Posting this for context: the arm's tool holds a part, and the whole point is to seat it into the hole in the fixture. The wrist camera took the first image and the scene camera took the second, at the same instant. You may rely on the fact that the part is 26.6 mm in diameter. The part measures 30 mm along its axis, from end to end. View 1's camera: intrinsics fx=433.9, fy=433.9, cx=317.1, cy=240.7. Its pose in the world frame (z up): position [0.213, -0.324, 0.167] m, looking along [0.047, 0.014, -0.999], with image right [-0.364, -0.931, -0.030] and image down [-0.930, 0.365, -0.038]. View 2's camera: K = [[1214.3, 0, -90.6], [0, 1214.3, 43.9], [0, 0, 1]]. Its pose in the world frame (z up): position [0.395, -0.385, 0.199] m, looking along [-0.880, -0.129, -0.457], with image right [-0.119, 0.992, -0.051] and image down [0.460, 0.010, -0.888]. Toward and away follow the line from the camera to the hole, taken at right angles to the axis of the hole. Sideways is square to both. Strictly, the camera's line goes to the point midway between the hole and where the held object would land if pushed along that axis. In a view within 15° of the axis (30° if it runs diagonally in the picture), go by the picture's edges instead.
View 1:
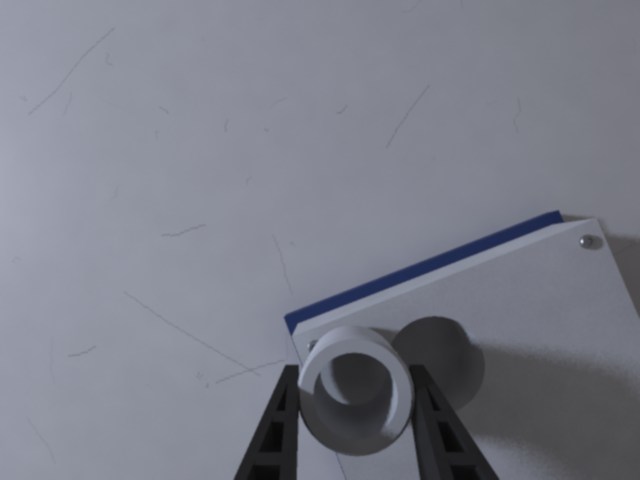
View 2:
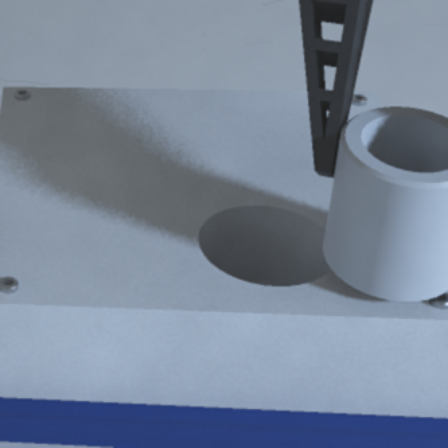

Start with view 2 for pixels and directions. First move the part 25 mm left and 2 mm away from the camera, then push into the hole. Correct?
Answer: Not yet. Tilt the part's tail end 5° away from the camera, pivoting on its leading end. Then make that move, and slide it straight in.
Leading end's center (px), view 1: (352, 371)
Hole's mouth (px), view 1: (435, 365)
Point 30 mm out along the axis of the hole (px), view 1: (467, 397)
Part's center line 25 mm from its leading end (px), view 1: (354, 391)
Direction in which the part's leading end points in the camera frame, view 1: [0.06, 0.11, 0.99]
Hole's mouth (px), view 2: (266, 244)
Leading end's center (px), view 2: (389, 256)
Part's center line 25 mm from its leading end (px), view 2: (408, 161)
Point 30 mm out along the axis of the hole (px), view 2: (278, 126)
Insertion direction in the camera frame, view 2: [0.05, 0.89, 0.46]
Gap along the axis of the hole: 4 mm
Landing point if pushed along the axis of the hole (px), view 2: (387, 270)
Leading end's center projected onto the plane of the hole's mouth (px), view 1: (352, 368)
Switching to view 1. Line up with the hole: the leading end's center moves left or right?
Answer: Right
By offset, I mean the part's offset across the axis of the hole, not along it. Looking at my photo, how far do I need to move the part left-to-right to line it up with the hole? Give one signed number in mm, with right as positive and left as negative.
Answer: +22 mm
